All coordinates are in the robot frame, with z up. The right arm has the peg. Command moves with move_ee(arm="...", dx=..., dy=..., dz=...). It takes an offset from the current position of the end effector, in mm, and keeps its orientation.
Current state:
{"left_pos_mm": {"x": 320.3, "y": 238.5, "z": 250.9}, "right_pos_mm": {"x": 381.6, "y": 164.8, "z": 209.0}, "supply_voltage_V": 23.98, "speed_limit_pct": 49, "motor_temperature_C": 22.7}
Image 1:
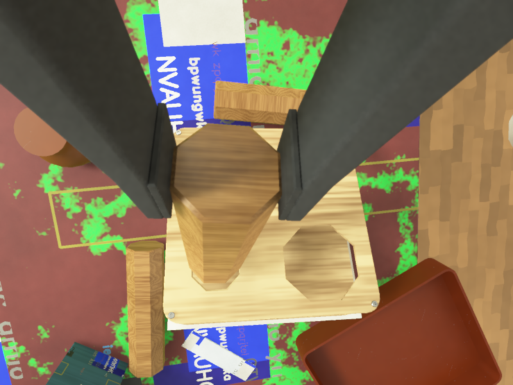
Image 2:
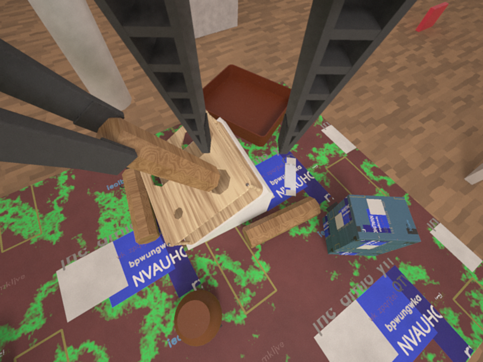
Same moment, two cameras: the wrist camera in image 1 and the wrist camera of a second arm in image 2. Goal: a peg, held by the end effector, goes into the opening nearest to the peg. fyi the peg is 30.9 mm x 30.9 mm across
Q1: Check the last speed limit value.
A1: 49%
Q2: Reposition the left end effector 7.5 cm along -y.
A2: move_ee(arm="left", dx=0.0, dy=-75.0, dz=0.0)
